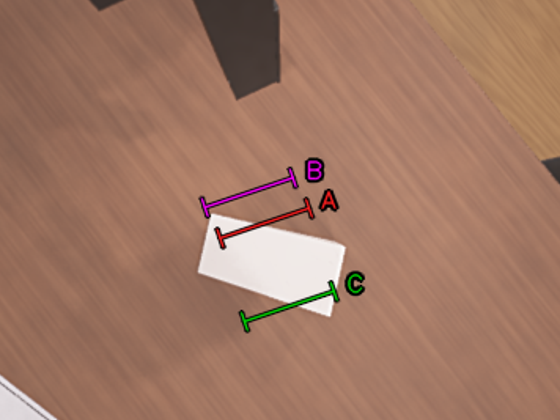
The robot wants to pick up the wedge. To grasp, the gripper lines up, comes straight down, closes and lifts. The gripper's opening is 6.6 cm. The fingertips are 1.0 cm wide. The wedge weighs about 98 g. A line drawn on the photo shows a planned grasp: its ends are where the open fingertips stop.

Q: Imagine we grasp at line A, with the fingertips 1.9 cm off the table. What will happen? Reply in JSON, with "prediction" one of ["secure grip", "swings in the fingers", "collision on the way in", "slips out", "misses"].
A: {"prediction": "slips out"}
